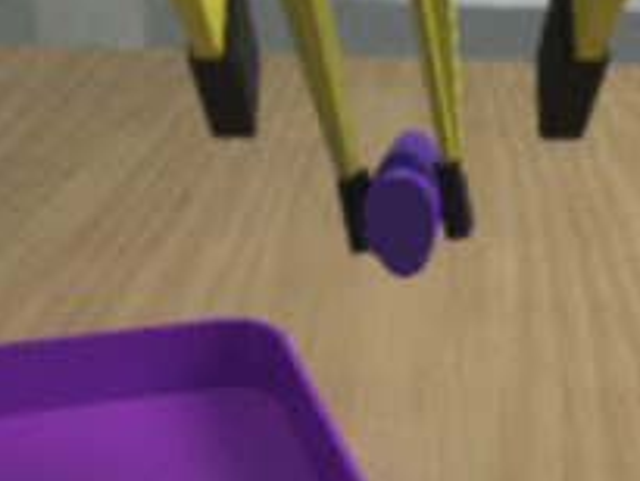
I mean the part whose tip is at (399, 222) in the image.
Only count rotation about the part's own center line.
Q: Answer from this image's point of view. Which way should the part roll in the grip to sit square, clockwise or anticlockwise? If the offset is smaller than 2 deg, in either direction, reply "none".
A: anticlockwise
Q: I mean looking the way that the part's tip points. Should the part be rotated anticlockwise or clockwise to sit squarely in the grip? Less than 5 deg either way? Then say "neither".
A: clockwise
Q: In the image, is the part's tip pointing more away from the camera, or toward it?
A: toward
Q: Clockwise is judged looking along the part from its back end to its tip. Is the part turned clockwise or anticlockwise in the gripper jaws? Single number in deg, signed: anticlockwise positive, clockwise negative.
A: +9
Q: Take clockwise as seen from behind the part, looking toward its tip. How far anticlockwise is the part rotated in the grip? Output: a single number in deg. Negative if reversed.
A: +9
